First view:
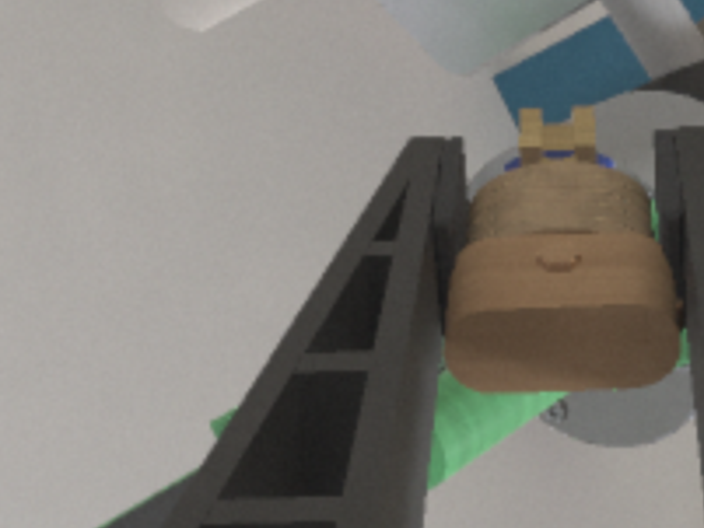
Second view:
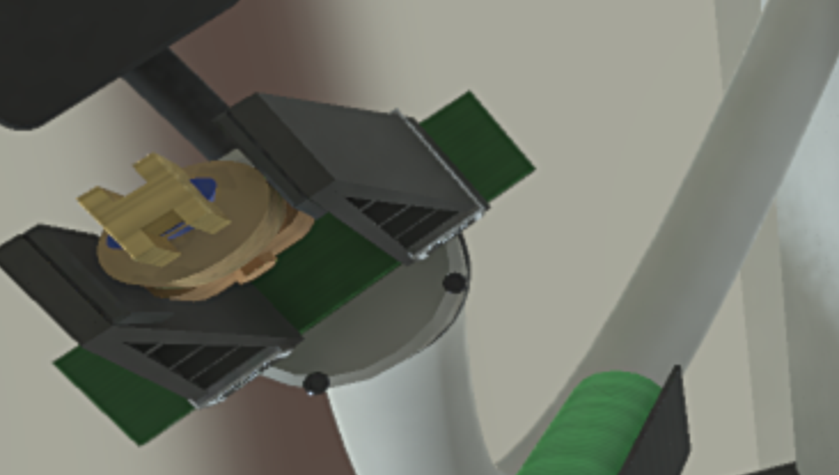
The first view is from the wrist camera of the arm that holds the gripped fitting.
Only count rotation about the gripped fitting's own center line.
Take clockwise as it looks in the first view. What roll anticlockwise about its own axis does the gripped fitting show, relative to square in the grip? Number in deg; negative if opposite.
0
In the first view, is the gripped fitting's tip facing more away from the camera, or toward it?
Away
